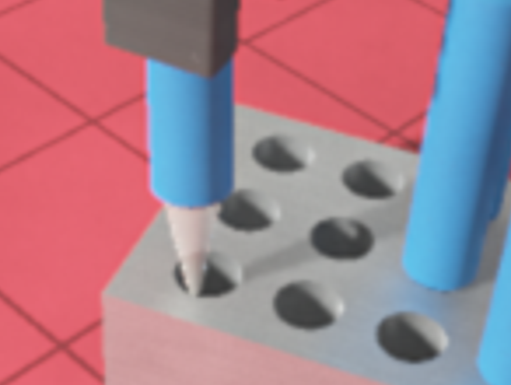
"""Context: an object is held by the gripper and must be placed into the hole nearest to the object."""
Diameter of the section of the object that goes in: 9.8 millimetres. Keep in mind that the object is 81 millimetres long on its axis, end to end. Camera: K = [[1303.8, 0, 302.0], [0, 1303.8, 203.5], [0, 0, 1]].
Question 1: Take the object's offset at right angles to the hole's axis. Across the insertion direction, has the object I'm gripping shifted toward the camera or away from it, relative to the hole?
It has shifted toward the camera.
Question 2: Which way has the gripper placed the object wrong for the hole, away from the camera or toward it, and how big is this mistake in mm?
Toward the camera, 4.8 mm.
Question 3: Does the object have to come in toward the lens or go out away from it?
out
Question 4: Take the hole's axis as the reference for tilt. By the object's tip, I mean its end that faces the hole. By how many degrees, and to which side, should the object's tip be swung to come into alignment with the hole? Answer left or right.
2 degrees, left
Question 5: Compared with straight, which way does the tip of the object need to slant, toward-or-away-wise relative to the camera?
Away from the camera
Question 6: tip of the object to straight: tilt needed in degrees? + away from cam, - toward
+8°
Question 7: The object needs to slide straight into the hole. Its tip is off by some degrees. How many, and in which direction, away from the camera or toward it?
8 degrees, toward the camera.
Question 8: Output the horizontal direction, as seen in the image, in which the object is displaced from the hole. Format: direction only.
left
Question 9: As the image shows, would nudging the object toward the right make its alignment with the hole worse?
No
